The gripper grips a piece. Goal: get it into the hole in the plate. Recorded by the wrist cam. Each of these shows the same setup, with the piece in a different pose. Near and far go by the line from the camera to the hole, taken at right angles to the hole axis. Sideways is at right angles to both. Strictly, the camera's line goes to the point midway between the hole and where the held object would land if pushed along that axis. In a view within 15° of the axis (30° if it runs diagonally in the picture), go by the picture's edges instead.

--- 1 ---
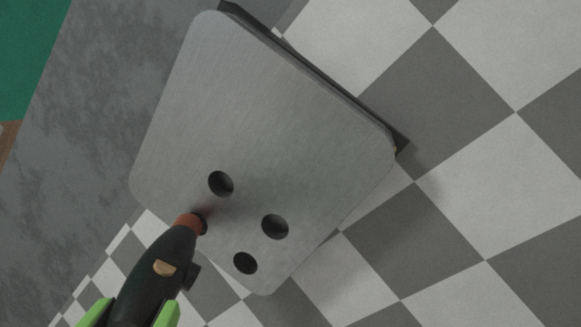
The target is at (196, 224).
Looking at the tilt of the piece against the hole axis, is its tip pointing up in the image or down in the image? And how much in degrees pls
Up, 13 degrees
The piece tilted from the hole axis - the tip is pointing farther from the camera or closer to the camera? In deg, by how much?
Farther, 10 degrees
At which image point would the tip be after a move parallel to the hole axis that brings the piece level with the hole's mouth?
(192, 221)

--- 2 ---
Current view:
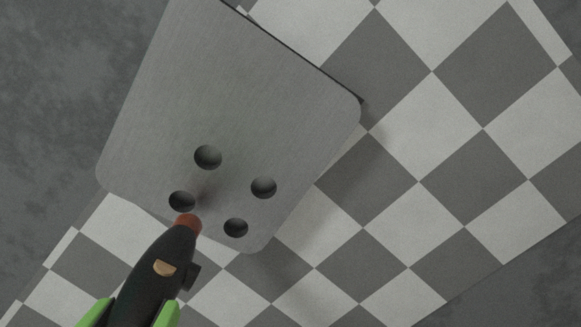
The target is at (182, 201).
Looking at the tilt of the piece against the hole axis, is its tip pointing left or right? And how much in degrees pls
Right, 4 degrees
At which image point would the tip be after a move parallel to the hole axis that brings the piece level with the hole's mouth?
(194, 212)

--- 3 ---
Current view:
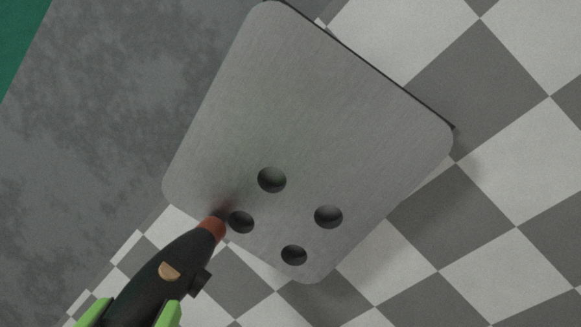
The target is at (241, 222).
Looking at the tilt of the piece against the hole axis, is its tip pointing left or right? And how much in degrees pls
Right, 8 degrees
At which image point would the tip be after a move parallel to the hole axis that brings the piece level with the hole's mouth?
(217, 222)

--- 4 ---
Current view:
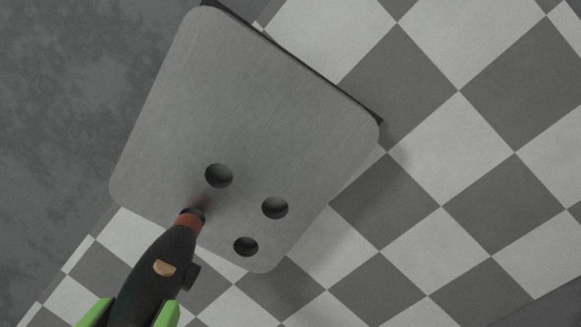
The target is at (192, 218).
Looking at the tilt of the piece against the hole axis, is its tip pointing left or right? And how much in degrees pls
0 degrees
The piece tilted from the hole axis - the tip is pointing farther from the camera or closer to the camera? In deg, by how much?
0 degrees
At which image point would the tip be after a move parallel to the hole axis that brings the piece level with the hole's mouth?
(192, 218)

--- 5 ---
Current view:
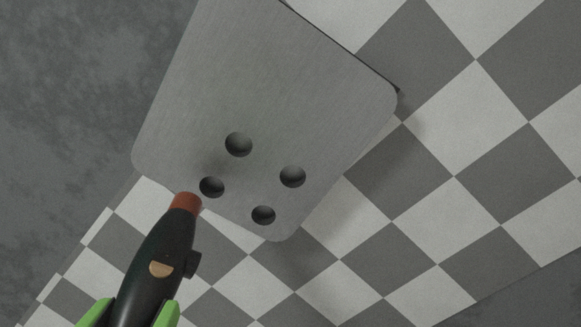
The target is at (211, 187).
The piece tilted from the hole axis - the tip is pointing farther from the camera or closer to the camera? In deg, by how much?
Closer, 14 degrees
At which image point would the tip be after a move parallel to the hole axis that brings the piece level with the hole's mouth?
(199, 183)

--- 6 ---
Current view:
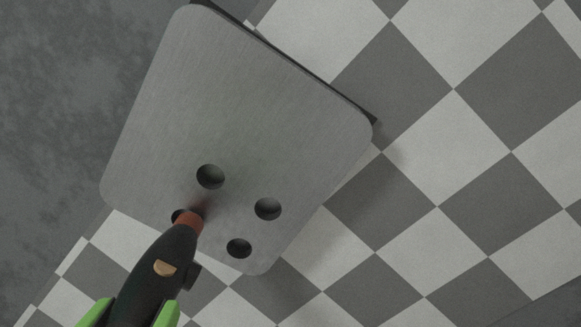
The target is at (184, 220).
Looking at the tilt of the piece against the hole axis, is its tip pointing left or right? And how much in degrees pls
0 degrees
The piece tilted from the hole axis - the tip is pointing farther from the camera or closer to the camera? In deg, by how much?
Closer, 1 degree
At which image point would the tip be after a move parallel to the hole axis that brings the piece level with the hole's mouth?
(192, 220)

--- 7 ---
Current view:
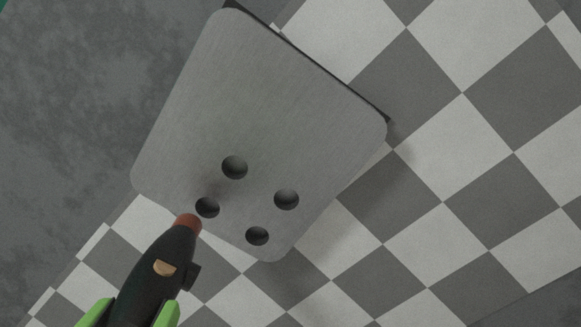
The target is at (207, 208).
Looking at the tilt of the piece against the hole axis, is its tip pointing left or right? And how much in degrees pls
0 degrees
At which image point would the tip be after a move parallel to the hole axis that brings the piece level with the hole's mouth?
(198, 208)
